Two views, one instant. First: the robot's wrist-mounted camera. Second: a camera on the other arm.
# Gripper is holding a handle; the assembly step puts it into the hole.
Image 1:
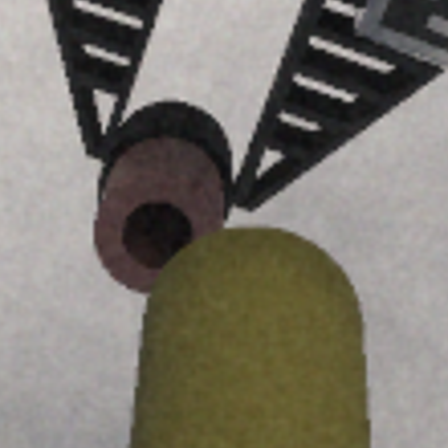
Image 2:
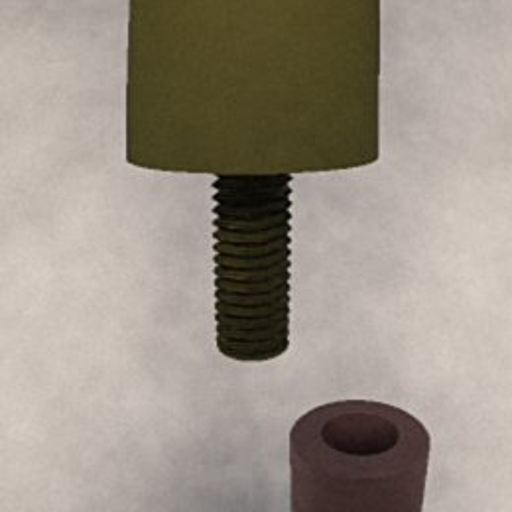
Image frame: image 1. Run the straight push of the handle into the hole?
No. Shift the handle 12.4 mm to the left and 0.8 mm nearer to the camera. Then guide it straight in.
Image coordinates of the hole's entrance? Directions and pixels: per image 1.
(157, 235)
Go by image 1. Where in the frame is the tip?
(253, 276)
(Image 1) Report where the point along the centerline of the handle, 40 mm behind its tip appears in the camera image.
(251, 399)
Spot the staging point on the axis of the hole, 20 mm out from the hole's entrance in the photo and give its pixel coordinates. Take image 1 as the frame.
(149, 283)
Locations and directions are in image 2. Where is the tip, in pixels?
(252, 346)
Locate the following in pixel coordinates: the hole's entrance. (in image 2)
(360, 433)
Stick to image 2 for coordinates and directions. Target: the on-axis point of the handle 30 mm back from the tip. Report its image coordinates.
(253, 57)
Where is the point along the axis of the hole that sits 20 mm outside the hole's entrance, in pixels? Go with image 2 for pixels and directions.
(367, 275)
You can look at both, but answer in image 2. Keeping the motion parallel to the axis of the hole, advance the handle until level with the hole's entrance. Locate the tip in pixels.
(257, 445)
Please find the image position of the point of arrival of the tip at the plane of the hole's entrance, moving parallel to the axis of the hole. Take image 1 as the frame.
(252, 246)
